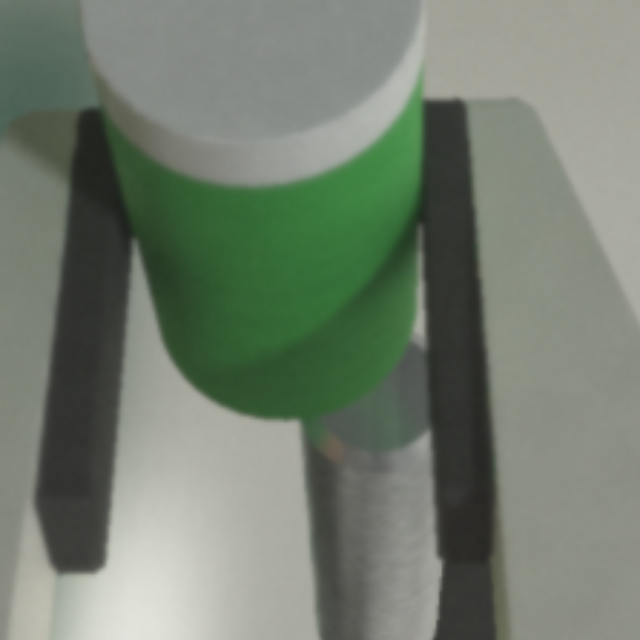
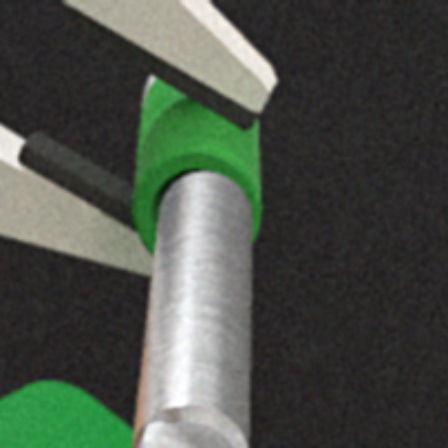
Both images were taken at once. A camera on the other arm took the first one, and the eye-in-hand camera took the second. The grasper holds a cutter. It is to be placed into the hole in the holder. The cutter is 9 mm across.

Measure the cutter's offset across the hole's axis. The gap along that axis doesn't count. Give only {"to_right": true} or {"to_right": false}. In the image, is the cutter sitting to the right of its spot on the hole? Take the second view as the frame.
{"to_right": true}

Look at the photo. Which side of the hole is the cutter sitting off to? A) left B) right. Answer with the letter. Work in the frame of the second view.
B

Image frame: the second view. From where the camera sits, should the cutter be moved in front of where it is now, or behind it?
behind
